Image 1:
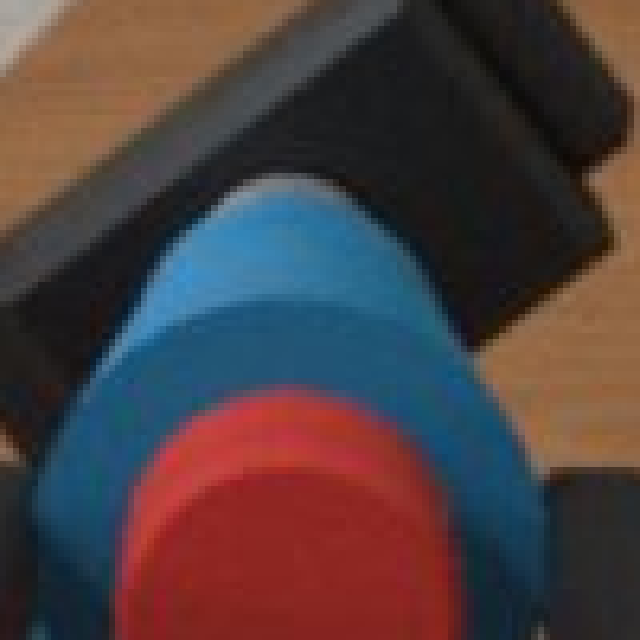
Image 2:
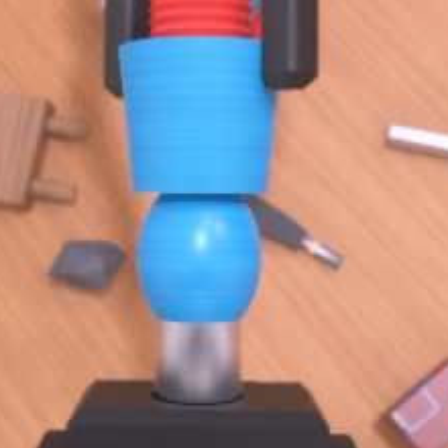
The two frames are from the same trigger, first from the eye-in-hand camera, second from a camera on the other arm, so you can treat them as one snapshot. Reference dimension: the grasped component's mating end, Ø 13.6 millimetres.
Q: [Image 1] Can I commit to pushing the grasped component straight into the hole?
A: Yes. It's lined up and straight, so guide it straight in.
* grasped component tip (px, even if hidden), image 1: (288, 269)
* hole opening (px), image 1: (292, 269)
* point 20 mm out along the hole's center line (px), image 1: (292, 354)
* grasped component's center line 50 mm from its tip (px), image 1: (289, 522)
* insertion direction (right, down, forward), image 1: [0.03, -0.02, 1.00]
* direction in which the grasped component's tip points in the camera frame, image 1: [0.03, -0.02, 1.00]
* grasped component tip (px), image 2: (198, 394)
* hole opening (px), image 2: (197, 394)
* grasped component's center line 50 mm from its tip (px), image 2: (200, 79)
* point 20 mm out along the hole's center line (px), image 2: (198, 267)
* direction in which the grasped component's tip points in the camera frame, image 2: [-0.01, 1.00, -0.07]
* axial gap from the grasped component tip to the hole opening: 0 mm
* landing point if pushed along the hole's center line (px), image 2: (198, 395)
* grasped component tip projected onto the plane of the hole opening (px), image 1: (288, 269)
